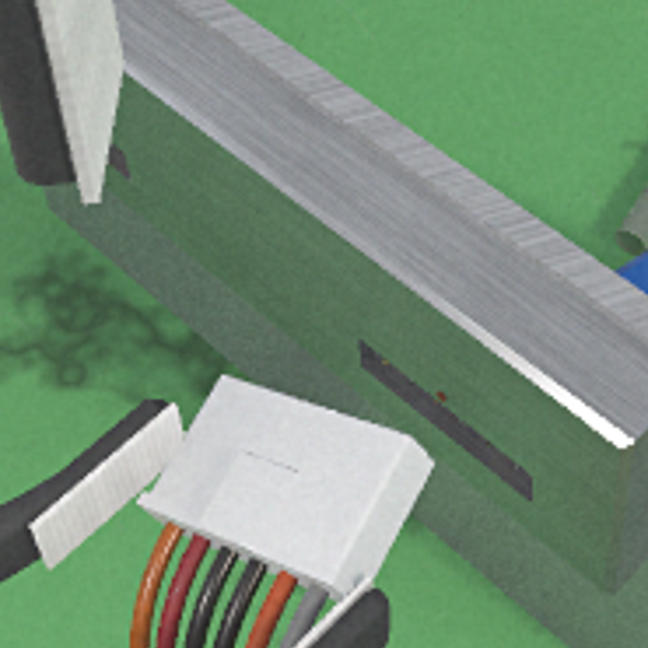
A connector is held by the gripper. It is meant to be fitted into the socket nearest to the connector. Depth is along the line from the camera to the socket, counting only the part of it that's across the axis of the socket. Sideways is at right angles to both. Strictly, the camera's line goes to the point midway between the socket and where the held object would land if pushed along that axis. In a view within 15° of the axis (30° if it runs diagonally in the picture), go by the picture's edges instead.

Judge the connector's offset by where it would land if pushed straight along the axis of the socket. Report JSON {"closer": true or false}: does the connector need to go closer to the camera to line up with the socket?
{"closer": false}
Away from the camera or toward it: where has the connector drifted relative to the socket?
Toward it
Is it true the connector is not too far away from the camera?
Yes
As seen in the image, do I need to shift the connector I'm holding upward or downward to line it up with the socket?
downward
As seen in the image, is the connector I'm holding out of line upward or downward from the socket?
upward
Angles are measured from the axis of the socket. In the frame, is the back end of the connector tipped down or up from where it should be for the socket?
down
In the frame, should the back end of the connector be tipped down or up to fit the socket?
up
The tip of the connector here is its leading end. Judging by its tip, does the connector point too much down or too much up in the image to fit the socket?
up
